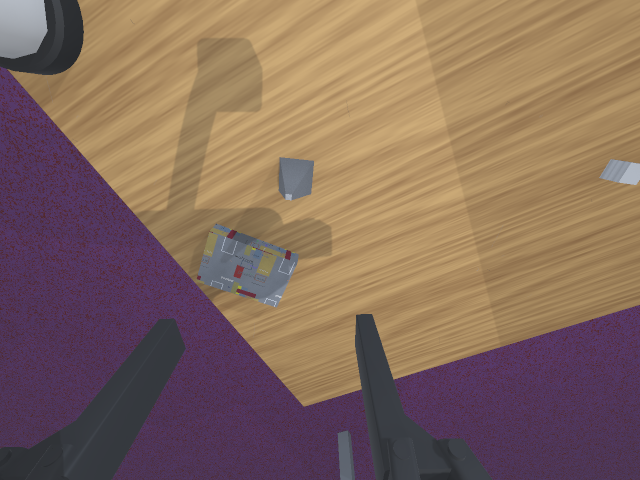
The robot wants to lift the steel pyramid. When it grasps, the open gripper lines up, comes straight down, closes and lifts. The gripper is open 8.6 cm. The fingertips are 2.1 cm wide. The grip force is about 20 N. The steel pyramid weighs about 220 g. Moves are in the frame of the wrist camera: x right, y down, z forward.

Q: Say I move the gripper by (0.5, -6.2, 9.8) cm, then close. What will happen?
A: The fingers miss it, and close on air.

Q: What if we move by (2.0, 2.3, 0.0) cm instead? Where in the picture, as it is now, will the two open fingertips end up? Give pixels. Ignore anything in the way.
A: (220, 381) and (395, 377)

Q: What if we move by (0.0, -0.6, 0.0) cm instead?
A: (180, 322) and (355, 318)

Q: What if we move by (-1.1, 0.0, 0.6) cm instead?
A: (165, 330) and (332, 326)

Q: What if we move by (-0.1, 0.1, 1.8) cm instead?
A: (196, 324) and (349, 320)
